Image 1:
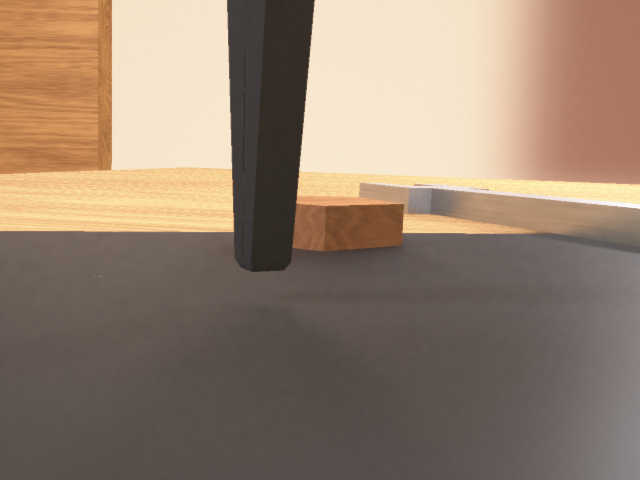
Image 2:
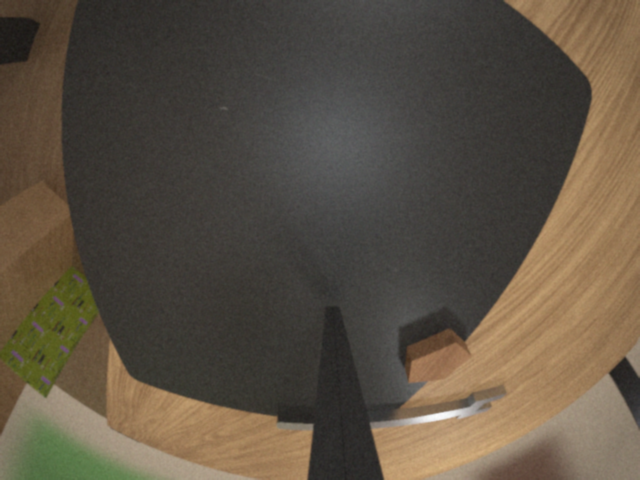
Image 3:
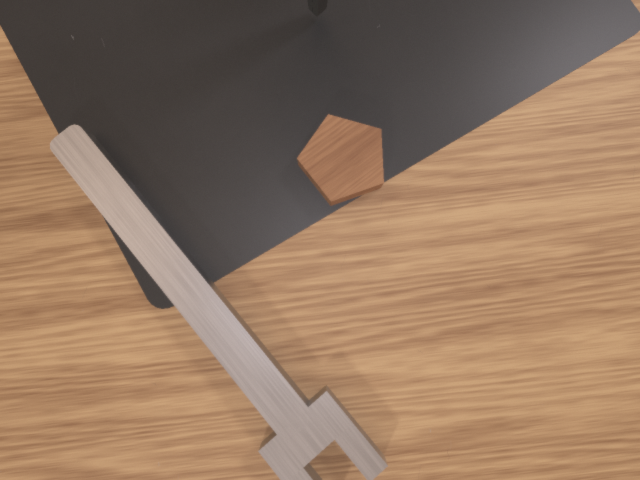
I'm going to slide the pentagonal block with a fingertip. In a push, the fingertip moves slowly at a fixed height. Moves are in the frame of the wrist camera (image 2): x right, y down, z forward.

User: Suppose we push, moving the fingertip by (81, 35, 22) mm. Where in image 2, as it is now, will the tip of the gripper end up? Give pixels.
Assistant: (447, 344)

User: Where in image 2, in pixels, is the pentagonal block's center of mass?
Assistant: (436, 358)

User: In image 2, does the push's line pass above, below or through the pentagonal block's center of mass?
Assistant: Above it

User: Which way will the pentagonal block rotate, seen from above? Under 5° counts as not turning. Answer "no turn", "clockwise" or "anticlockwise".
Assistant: clockwise
